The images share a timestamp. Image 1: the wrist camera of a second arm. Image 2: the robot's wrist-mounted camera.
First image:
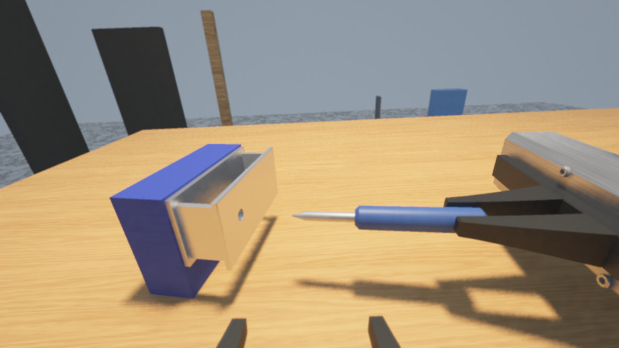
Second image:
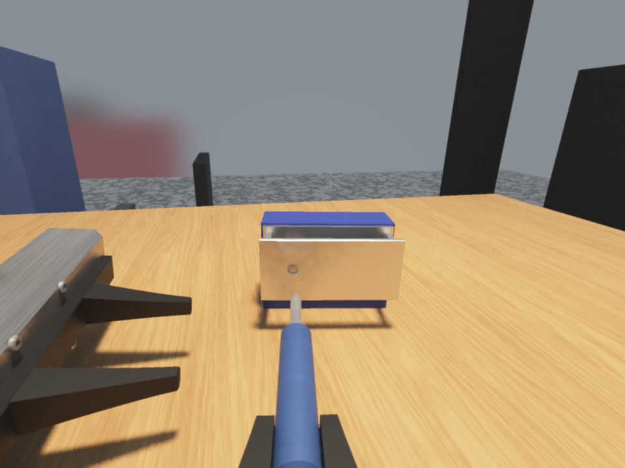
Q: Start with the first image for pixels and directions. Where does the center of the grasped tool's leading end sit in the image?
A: [291, 215]

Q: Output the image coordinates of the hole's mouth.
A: [240, 214]

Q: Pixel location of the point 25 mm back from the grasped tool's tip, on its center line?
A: [343, 217]

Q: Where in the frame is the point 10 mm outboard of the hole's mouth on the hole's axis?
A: [259, 216]

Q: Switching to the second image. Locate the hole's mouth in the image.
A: [292, 269]

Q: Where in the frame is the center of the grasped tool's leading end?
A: [295, 293]

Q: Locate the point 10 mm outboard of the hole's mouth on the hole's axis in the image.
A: [292, 277]

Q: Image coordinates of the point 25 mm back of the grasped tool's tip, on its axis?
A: [295, 324]

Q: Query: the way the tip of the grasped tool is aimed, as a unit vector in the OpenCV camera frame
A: [-0.04, -0.30, 0.95]

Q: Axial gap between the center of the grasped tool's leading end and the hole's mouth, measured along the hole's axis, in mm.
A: 25.8 mm

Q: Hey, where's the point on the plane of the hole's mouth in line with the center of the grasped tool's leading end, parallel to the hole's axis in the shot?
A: [295, 268]

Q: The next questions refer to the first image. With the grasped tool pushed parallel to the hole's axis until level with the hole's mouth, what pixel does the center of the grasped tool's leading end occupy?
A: [241, 212]

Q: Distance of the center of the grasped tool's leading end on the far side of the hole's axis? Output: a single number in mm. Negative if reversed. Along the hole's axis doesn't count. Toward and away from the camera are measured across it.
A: 1.0

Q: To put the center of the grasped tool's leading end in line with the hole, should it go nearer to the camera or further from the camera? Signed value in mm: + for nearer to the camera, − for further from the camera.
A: 1.0

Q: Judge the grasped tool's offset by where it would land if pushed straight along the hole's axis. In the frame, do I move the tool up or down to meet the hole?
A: down

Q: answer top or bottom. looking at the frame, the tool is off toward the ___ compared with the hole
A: top

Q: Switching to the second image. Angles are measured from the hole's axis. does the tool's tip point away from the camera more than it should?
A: yes

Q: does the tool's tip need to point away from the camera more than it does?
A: no

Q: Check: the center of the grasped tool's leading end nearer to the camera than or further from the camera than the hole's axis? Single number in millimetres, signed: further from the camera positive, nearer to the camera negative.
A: -0.3
